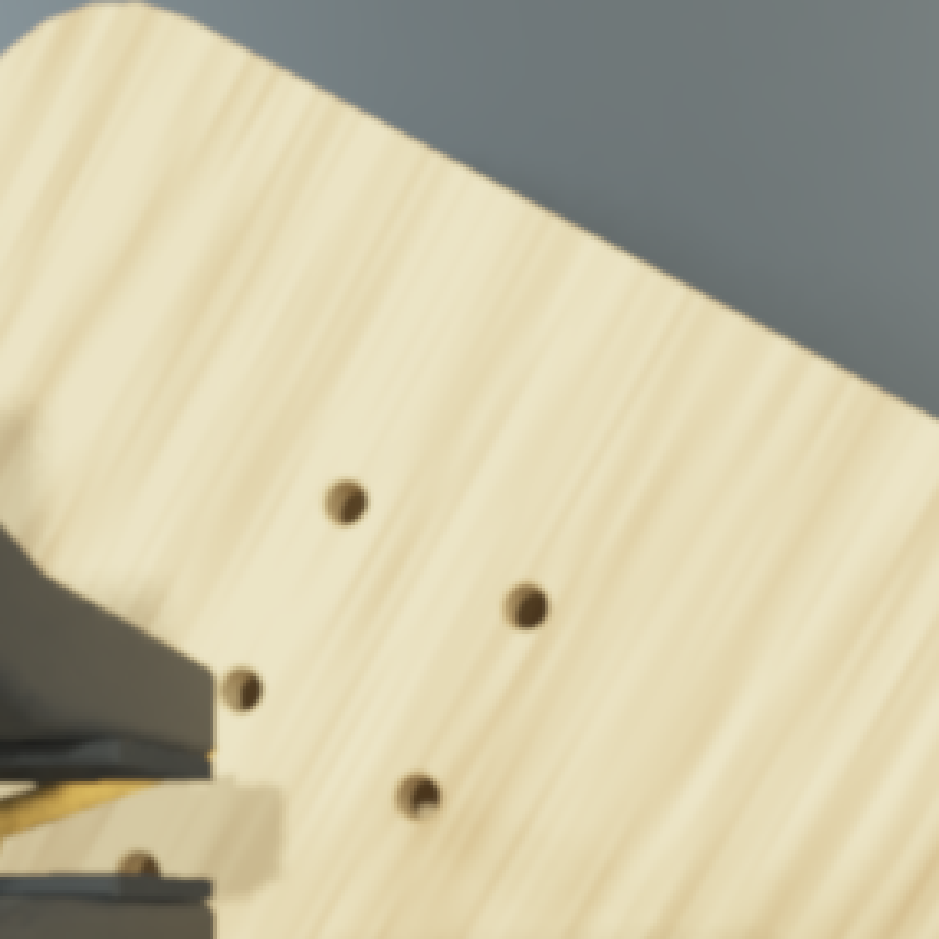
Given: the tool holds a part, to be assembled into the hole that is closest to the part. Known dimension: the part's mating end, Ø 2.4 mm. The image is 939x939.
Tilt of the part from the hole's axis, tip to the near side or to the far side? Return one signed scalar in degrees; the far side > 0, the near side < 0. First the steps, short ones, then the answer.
Tip at (216, 747)
30 mm back along its center line: (33, 807)
If it were straight, that would be at (27, 703)
The difference has a component of 27.2 px to the near side
At about 15.47 px/mm, that's 27.2 / 15.47 = 1.8 mm
Its tail end leans asin(1.8 / 30) = 3° that way, so its tip points to the far side
So: 3
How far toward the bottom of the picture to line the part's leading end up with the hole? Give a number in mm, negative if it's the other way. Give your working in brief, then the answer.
Tip at (216, 747), hole at (240, 690)
Gap along the axis ≈ 9.4 mm
Pushed straight in, it lands at (261, 758)
Its miss has a component of 60.3 px toward the bottom of the picture
Scale that way ≈ 12.51 px/mm
Offset = 60.3 / 12.51 = 4.8 mm
So: -4.8
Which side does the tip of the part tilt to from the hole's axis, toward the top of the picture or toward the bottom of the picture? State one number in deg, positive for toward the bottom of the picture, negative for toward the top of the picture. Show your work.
Tip at (216, 747)
30 mm back along its center line: (33, 807)
If it were straight, that would be at (27, 703)
The difference has a component of 98.9 px toward the bottom of the picture
At about 16.66 px/mm, that's 98.9 / 16.66 = 5.9 mm
Its tail end leans asin(5.9 / 30) = 11° that way, so its tip points toward the top of the picture
So: -11
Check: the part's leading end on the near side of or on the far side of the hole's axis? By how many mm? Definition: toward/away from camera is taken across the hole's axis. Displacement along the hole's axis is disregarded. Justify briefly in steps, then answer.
Tip at (216, 747), hole at (240, 690)
Gap along the axis ≈ 9.4 mm
Pushed straight in, it lands at (261, 758)
Its miss has a component of 37.3 px to the near side
Scale that way ≈ 11.83 px/mm
Offset = 37.3 / 11.83 = 3.2 mm
So: 3.2 mm to the near side
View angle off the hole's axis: 22 degrees
